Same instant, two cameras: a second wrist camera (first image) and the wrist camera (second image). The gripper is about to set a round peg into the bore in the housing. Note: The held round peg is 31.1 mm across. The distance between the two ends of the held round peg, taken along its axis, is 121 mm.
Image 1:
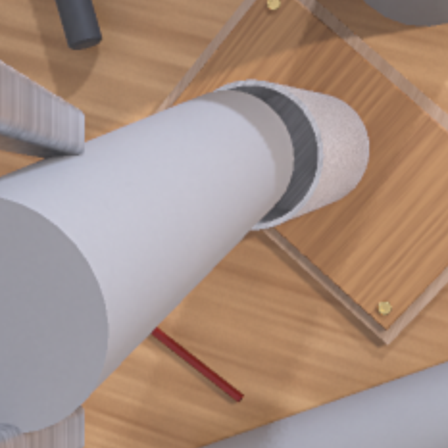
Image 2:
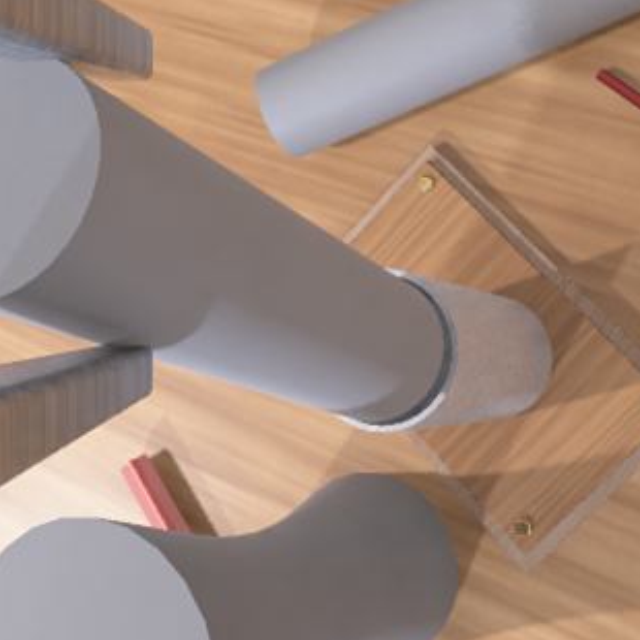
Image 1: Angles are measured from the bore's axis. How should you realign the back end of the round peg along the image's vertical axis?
Tilt it up

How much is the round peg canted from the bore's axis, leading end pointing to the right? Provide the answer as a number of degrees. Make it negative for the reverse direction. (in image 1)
-1

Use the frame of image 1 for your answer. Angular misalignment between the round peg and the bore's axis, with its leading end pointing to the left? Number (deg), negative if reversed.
1
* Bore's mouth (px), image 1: (249, 155)
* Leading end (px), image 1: (228, 157)
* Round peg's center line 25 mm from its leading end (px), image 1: (199, 176)
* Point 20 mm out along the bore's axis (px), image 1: (228, 157)
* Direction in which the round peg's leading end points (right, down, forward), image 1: [0.25, -0.28, 0.93]
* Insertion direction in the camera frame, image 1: [0.26, -0.14, 0.96]
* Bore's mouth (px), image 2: (379, 349)
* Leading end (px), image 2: (373, 348)
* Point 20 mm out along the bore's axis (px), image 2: (343, 346)
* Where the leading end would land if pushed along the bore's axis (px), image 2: (391, 349)
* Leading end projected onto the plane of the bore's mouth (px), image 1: (239, 156)
